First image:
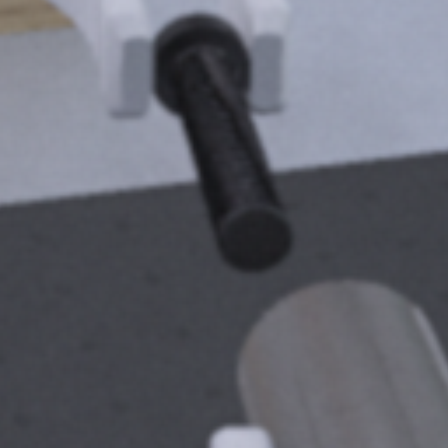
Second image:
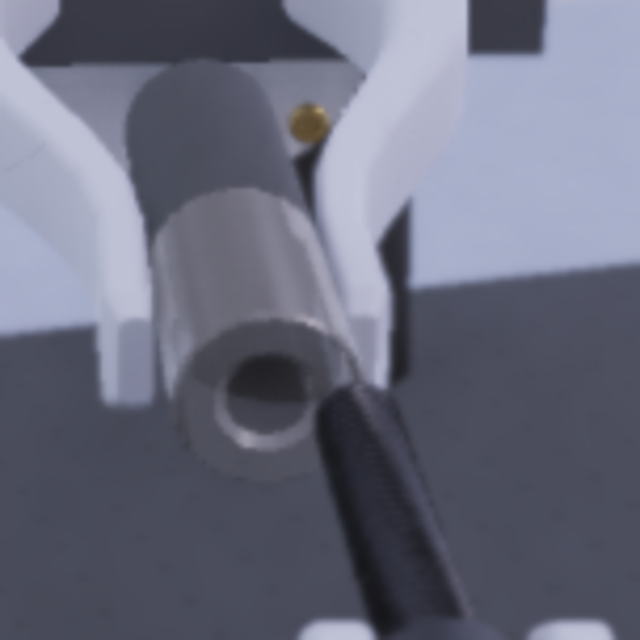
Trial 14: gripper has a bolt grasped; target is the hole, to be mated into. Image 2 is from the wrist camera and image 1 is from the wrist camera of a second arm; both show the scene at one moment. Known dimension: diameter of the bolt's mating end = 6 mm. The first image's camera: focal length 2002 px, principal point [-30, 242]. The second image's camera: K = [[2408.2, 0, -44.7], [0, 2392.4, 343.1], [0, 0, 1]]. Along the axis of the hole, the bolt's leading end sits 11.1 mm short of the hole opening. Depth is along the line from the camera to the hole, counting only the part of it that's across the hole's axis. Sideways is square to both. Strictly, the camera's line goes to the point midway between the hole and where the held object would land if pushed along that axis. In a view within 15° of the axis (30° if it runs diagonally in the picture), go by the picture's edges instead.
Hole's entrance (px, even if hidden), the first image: [336, 365]
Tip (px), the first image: [255, 240]
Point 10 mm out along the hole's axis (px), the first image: [311, 297]
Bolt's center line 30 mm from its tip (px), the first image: [205, 86]
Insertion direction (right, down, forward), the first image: [0.02, 0.46, -0.89]
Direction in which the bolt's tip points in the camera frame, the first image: [0.02, 0.46, -0.89]
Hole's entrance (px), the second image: [269, 401]
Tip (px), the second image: [354, 417]
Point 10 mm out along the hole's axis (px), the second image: [286, 467]
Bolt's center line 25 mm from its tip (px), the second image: [418, 614]
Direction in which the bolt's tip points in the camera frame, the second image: [0.00, -0.44, 0.90]
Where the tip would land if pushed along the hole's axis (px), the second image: [331, 346]
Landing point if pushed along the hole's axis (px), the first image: [279, 312]
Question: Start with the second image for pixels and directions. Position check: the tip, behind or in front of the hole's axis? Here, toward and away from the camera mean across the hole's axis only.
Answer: In front
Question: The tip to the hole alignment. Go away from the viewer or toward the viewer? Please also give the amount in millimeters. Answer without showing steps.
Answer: Away, 3.0 mm
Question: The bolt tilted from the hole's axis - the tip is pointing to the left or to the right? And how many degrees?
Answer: 0.0°
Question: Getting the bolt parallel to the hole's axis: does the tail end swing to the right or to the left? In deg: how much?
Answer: 0.0°
